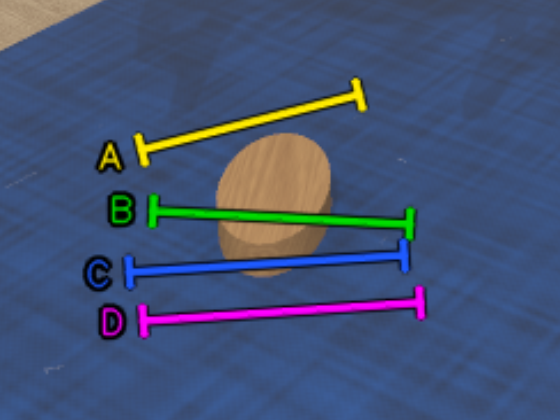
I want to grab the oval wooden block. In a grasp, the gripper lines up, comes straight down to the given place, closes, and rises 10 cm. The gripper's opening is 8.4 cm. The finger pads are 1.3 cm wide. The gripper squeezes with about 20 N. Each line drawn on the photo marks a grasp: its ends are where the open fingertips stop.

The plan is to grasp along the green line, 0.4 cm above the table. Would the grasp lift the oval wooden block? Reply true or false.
true
